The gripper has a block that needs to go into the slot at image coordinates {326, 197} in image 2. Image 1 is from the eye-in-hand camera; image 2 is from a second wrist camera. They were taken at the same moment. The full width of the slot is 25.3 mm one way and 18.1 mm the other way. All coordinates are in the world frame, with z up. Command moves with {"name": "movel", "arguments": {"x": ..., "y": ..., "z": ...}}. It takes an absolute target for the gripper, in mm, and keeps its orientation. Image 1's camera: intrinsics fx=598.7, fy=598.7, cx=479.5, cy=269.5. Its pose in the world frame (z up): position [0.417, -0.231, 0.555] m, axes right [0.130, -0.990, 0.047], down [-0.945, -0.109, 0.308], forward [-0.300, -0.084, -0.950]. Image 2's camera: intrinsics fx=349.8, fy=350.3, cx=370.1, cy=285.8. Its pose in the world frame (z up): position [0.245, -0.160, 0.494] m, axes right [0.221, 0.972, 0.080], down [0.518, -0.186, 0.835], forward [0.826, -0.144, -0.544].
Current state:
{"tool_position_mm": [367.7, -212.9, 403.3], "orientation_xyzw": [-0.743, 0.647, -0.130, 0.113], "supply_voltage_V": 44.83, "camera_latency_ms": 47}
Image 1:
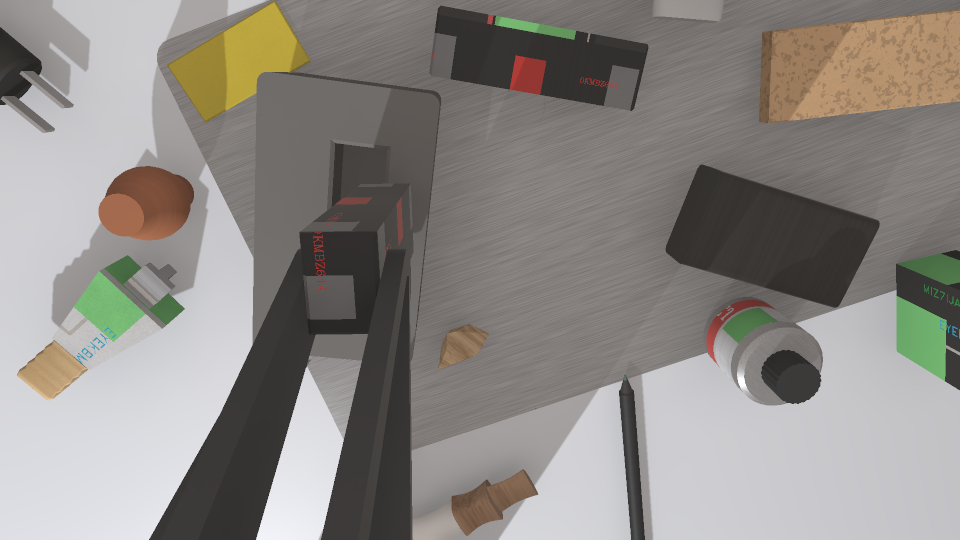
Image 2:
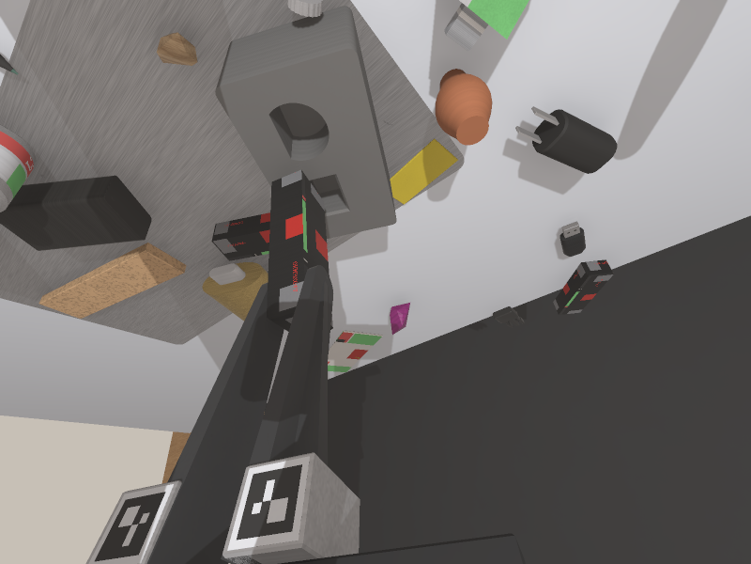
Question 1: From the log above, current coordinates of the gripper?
[367.7, -212.9, 403.3]
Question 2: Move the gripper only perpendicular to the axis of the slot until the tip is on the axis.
{"name": "movel", "arguments": {"x": 378.5, "y": -201.2, "z": 403.3}}
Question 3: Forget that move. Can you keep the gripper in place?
{"name": "movel", "arguments": {"x": 367.7, "y": -212.9, "z": 403.3}}
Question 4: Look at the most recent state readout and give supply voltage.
44.83 V
